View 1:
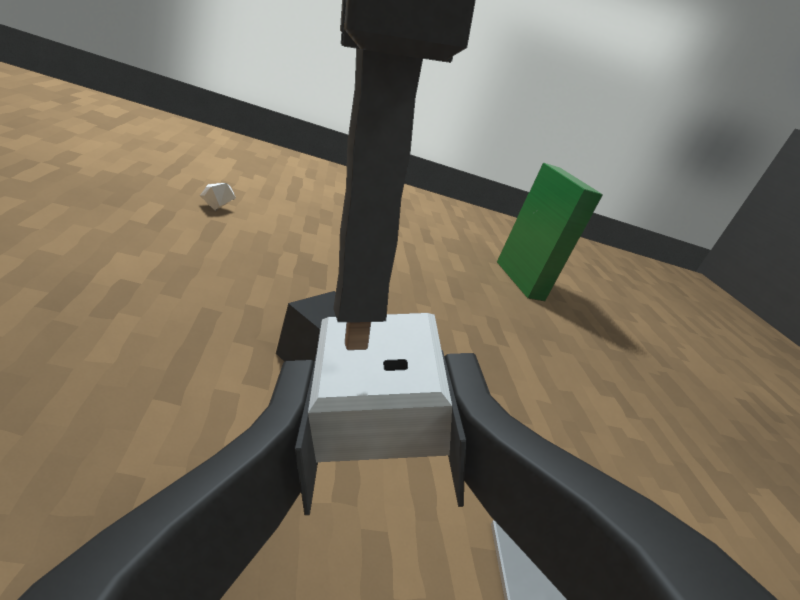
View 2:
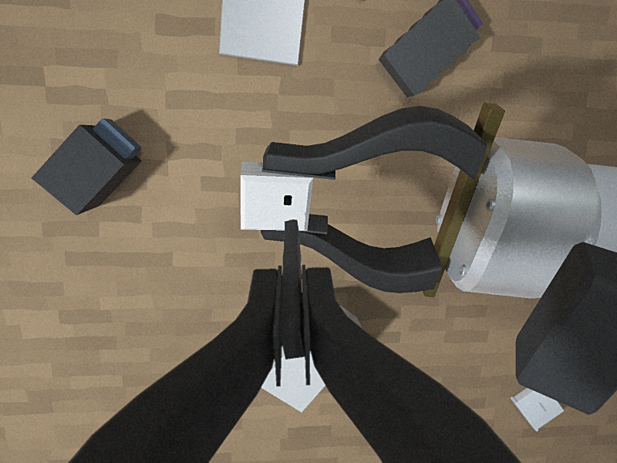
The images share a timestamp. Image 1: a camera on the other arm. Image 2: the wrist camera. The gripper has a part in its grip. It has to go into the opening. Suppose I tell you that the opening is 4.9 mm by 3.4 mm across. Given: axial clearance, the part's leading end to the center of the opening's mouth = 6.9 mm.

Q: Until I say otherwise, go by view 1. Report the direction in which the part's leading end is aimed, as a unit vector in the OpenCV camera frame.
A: [-0.14, 0.88, 0.46]

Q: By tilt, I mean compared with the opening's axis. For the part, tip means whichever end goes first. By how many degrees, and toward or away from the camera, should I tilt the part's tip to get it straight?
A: 4.5 degrees, away from the camera.

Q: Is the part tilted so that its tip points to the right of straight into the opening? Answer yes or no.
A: no

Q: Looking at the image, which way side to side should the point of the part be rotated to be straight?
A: Right

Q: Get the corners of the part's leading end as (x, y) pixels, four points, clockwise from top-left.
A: (343, 342), (365, 341), (368, 349), (346, 350)

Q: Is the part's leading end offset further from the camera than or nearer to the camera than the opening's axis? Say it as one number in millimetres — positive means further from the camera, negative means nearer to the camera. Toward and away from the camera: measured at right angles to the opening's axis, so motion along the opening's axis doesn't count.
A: -2

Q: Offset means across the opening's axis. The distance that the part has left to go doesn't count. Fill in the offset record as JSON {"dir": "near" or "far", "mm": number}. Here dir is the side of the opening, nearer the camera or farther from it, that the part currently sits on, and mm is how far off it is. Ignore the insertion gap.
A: {"dir": "near", "mm": 2}

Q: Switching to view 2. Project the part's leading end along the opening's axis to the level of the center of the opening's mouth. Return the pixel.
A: (291, 215)

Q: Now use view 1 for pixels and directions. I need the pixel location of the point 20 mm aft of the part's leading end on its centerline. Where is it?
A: (366, 250)

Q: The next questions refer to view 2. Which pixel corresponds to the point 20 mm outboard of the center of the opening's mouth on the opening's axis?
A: (291, 225)

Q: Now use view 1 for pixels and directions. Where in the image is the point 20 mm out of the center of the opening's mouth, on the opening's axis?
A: (393, 280)

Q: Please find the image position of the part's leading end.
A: (356, 346)

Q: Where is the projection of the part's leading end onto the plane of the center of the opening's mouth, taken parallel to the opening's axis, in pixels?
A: (358, 373)

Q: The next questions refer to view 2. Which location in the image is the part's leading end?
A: (292, 223)

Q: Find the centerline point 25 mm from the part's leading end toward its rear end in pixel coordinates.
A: (292, 250)

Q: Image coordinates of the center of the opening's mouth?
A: (287, 200)

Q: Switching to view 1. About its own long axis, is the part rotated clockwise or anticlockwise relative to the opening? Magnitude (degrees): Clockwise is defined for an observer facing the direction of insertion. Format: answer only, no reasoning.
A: anticlockwise, 12.5 deg

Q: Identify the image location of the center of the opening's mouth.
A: (395, 364)
